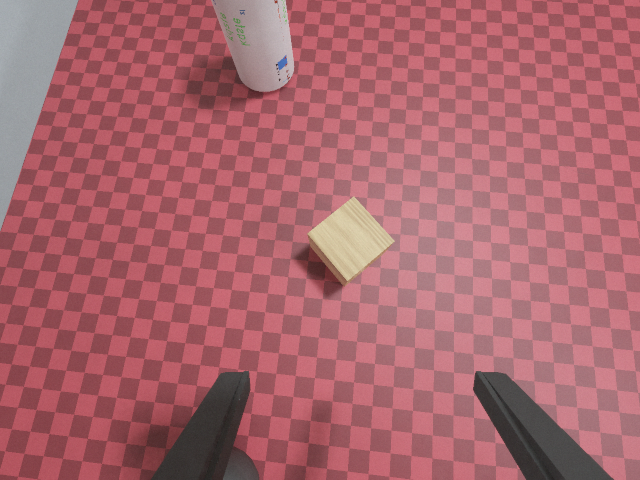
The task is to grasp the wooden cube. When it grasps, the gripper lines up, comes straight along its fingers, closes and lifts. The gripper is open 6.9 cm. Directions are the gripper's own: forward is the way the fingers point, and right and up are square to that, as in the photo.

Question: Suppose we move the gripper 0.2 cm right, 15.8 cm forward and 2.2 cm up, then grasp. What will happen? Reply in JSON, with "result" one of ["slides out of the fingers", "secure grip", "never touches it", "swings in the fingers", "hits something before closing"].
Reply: {"result": "slides out of the fingers"}

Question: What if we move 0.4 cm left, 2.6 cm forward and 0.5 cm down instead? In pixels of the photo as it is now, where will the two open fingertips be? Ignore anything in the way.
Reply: (255, 343) and (432, 343)

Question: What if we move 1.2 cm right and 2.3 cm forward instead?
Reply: (294, 337) and (478, 337)

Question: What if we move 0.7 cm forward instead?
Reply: (255, 363) and (463, 364)

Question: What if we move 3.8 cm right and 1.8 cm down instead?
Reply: (371, 424) and (587, 425)
